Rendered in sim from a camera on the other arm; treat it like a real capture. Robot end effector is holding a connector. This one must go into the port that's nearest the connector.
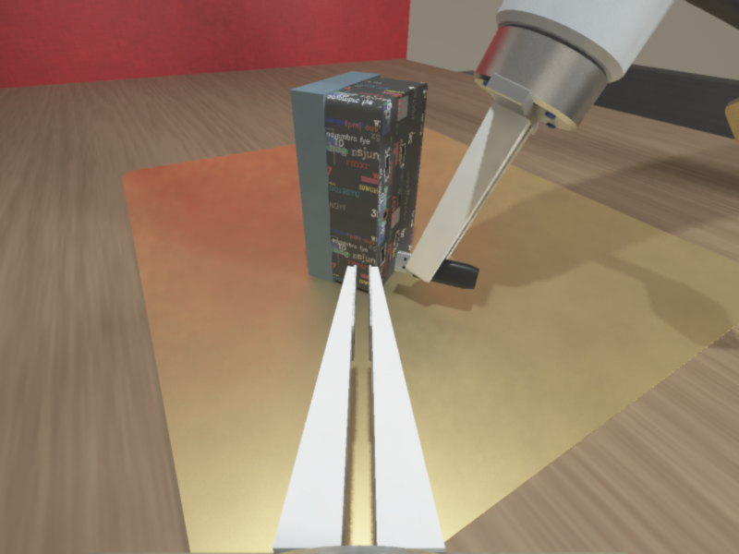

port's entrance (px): (383, 255)
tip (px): (396, 260)
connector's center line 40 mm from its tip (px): (461, 275)
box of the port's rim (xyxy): [380, 245, 385, 265]
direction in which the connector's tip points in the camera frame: [-0.94, -0.23, 0.23]
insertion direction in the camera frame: [-0.89, -0.29, 0.36]
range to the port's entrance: 24.0 cm
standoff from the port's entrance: 10 mm
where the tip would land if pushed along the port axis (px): (382, 256)

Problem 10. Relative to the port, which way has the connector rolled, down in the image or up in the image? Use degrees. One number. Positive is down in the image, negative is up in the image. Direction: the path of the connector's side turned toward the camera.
-21

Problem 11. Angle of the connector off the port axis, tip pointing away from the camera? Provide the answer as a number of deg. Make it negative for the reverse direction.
-8
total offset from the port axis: 1 mm
